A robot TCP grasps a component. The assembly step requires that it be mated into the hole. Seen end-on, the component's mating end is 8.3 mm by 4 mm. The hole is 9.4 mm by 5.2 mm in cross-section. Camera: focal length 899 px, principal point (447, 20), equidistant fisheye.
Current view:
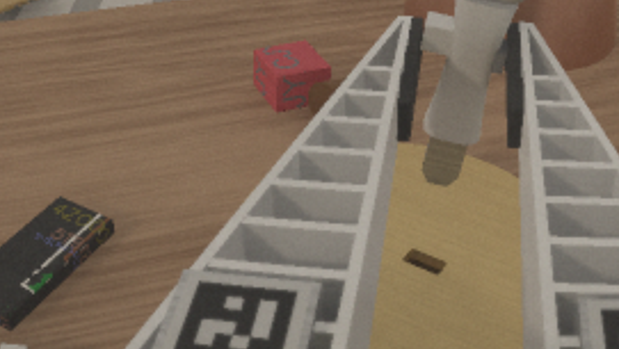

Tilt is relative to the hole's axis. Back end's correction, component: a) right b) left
b
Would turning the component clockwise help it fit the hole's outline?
Yes.
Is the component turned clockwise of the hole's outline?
No.
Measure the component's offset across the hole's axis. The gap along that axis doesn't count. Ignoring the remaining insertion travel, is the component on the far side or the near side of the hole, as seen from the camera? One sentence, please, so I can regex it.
It is on the far side.
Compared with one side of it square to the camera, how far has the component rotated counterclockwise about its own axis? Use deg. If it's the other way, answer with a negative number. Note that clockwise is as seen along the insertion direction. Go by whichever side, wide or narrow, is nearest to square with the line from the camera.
+4
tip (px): (437, 181)
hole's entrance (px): (424, 261)
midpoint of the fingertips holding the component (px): (464, 37)
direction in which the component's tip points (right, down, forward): [-0.21, 0.86, 0.47]
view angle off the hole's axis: 48°
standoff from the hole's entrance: 18.4 mm
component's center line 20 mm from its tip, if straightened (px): (447, 107)
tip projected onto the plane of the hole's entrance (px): (428, 243)
